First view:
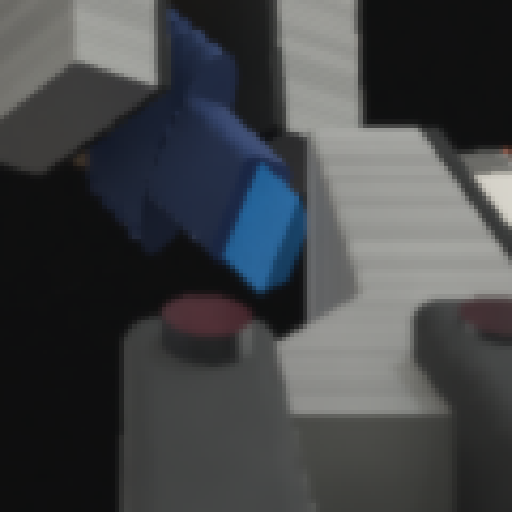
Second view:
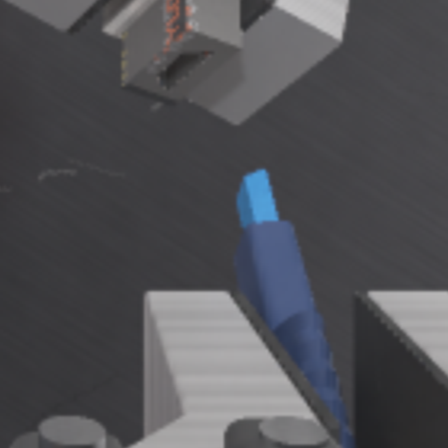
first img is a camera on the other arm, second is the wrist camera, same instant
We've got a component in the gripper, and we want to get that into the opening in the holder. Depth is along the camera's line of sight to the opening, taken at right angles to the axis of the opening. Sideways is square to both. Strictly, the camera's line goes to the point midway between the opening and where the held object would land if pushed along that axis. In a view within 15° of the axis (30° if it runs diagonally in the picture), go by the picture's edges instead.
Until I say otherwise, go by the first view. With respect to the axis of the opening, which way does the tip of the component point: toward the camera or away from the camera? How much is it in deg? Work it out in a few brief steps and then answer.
Tip at x=289, y=248
20 mm back along its center line: x=174, y=139
If it were straight, that would be at x=205, y=153
The difference has a component of 34.4 px toward the camera
At about 11.01 px/mm, that's 34.4 / 11.01 = 3.1 mm
Its back end leans asin(3.1 / 20) = 9° that way, so its tip points away from the camera
Final answer: away, 9 degrees
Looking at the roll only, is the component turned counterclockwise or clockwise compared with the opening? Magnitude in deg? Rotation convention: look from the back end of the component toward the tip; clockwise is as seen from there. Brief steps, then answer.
Across its tip, its midline runs from x=271, y=293 to x=307, y=202
Matched to the opening, that would run from x=288, y=294 to x=291, y=201
So it's rolled about 23° counterclockwise
Final answer: counterclockwise, 23 degrees
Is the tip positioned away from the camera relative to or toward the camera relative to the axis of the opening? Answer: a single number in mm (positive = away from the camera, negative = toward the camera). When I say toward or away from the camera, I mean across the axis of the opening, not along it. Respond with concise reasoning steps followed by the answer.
The first view: tip at x=289, y=248, opening at x=464, y=244
The second view: tip at x=249, y=187, opening at x=179, y=68
Let g be the gap along the axis, d the offset away from the first view's camera, and s the offset downward in the first view
s ≈ 9.3 mm
In the first view it looks 9.3 mm out along the axis: 0.55 g - 0.83 d + 0.05 s = 9.3
In the second view it looks 11.9 mm out along the axis: 0.83 g + 0.13 d + 0.54 s = 11.9
Solving: g = 9.0 mm, d = -4.7 mm
Final answer: -4.7
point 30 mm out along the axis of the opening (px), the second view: x=184, y=350
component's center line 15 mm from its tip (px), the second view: x=282, y=329
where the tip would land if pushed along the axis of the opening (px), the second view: x=245, y=111
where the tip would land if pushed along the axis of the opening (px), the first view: x=335, y=299
